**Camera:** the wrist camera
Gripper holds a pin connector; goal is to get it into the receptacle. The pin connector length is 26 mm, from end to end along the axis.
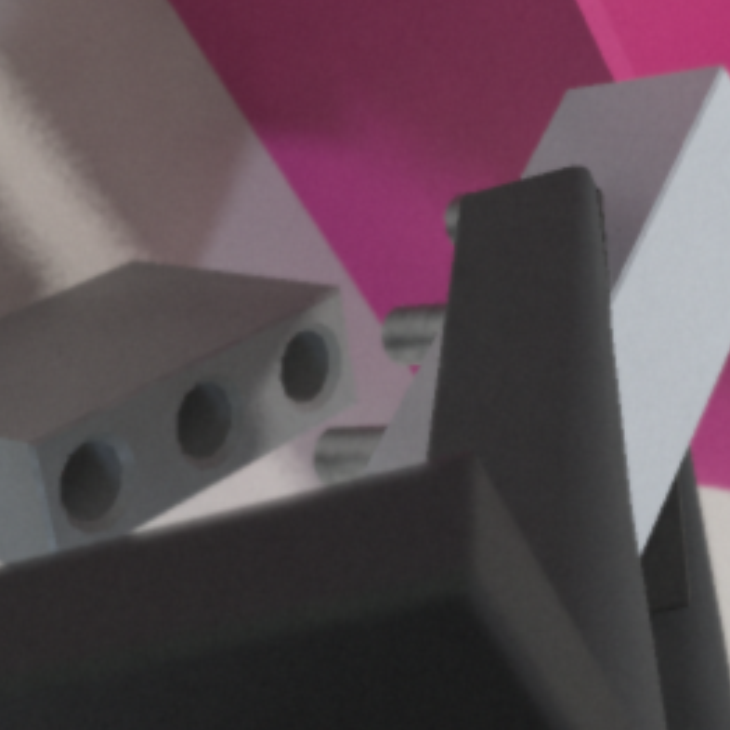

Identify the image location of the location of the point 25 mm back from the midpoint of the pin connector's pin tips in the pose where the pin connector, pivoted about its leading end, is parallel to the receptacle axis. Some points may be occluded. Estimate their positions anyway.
[678, 374]

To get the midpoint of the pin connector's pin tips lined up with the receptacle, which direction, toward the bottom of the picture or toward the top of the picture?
Down

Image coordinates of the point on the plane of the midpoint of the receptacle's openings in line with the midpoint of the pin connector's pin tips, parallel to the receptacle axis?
[289, 319]

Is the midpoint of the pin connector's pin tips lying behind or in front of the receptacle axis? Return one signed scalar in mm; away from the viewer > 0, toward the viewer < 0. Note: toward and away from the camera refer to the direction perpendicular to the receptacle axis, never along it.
7.1

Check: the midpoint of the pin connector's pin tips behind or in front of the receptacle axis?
Behind

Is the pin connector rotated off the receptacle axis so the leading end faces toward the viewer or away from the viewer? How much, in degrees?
Away, 6 degrees

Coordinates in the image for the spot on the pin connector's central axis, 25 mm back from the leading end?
[664, 316]

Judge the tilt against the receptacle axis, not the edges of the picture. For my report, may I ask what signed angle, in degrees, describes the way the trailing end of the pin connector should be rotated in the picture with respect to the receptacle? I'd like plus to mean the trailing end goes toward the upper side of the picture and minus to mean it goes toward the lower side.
-9°

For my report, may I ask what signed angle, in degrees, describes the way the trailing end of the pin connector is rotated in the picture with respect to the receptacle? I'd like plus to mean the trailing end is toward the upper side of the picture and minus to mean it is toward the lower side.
+9°

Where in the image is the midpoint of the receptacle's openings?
[211, 421]

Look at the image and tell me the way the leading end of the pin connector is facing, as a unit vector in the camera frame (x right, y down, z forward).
[-0.78, 0.04, 0.62]

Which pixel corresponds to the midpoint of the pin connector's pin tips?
[402, 335]

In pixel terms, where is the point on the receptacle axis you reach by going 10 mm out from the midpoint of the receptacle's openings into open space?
[308, 439]

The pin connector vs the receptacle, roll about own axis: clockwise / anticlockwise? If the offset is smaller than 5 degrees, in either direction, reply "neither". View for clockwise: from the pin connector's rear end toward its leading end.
Anticlockwise

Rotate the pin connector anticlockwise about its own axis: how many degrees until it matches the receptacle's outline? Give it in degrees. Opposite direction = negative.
-30
